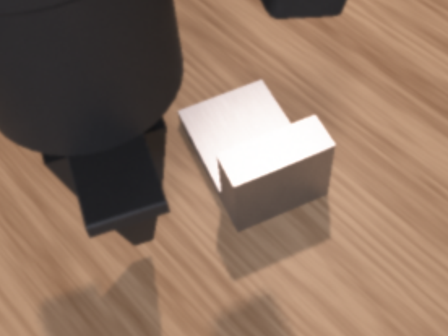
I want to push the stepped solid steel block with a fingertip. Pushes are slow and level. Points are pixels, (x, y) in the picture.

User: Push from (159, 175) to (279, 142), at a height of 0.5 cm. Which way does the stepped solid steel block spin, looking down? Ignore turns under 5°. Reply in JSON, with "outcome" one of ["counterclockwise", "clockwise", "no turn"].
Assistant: {"outcome": "clockwise"}
